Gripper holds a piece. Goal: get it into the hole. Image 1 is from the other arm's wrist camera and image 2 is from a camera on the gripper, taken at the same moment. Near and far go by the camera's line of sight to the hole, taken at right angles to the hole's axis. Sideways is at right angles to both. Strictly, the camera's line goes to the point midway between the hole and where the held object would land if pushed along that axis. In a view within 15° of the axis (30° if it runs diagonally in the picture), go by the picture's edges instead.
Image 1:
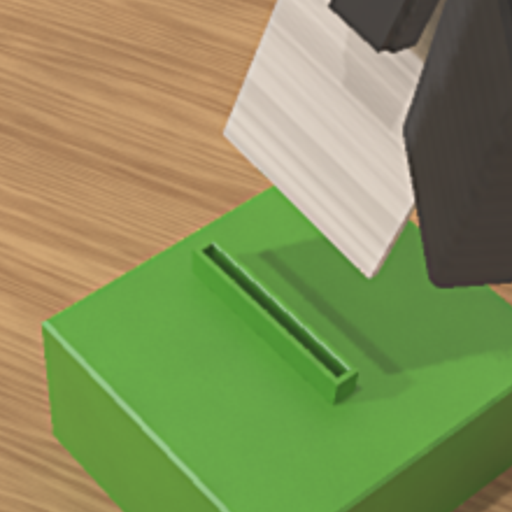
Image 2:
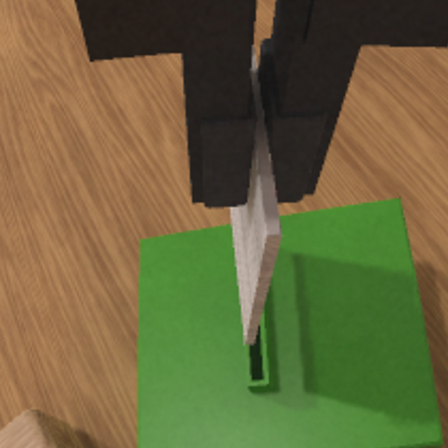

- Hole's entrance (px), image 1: [273, 308]
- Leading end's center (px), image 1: [297, 203]
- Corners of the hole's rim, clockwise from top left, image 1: [201, 250], [213, 243], [349, 369], [337, 377]
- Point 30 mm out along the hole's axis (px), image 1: [285, 215]
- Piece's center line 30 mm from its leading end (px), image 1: [354, 89]
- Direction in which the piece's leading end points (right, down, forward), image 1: [-0.30, 0.56, 0.77]
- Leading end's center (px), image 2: [239, 257]
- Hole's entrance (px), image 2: [252, 305]
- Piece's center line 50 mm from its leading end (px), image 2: [250, 156]
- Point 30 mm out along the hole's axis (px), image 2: [228, 261]
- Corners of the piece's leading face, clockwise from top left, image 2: [226, 179], [235, 178], [254, 344], [244, 345]
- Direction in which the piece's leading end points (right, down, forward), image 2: [-0.05, 0.30, 0.95]
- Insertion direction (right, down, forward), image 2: [0.22, 0.39, 0.90]
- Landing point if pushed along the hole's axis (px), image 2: [263, 304]
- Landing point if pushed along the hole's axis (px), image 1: [284, 301]
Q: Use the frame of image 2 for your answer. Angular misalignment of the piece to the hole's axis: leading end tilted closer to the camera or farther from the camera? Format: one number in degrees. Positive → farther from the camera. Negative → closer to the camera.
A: 12
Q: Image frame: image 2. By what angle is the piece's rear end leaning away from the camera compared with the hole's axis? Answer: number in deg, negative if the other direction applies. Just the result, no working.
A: -12
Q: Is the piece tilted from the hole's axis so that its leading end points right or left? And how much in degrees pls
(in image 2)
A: Left, 11 deg
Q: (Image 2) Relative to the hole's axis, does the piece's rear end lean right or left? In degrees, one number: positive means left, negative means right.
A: -11
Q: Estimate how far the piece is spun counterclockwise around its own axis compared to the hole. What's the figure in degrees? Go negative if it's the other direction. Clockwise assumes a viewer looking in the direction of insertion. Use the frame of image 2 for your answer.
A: 2
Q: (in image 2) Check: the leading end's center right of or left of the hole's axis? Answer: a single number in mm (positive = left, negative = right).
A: -3.1
